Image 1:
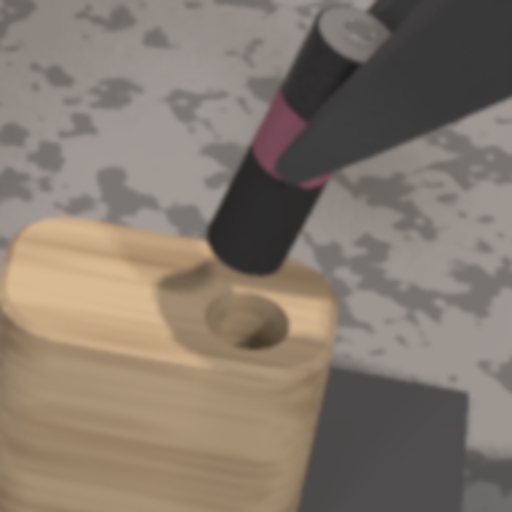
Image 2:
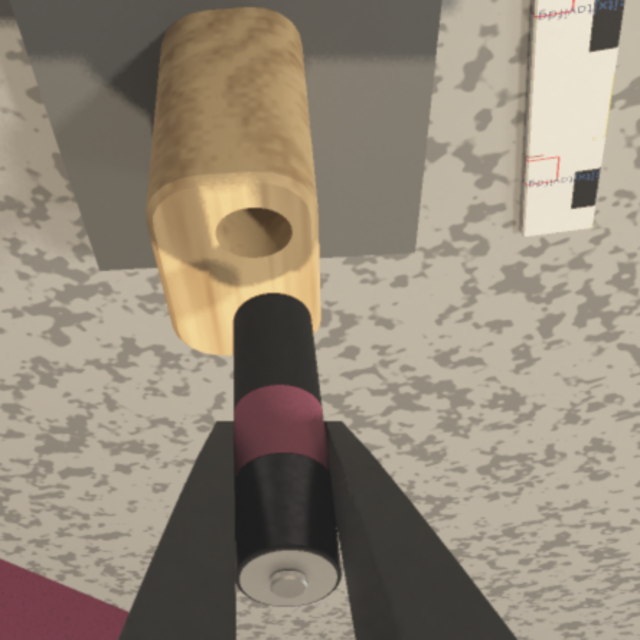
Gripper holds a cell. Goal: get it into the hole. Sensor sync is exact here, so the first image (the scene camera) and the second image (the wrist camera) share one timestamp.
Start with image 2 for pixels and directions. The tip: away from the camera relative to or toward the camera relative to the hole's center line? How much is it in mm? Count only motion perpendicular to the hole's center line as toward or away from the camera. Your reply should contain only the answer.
2.9 mm away
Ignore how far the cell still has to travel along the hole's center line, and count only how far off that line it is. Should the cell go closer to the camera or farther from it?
Closer
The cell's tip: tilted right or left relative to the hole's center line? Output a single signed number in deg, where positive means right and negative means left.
-1
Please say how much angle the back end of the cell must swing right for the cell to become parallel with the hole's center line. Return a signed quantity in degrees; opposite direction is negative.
-1
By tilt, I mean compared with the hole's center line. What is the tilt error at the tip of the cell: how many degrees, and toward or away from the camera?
13° away from the camera
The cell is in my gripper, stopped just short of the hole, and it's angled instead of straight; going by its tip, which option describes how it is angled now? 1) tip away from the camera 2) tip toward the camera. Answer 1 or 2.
1
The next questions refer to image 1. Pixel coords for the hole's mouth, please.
(247, 320)
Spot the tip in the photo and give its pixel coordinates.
(244, 247)
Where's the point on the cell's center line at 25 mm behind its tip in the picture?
(299, 144)
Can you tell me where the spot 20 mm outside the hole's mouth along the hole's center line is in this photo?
(264, 234)
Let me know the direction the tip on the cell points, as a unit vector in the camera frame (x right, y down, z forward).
[-0.27, 0.71, 0.65]
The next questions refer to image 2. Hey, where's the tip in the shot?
(272, 321)
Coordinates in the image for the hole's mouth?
(253, 233)
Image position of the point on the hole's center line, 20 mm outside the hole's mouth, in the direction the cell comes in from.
(256, 318)
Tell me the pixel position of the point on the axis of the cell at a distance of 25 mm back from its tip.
(279, 429)
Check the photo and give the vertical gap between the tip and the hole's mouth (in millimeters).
18.6
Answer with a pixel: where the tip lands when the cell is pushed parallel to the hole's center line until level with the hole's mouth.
(269, 242)
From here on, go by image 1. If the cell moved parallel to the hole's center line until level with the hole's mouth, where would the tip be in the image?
(228, 327)
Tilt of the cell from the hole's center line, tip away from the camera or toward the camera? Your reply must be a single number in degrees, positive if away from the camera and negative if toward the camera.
1
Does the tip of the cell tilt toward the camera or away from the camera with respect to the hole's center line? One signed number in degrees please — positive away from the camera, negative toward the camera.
1
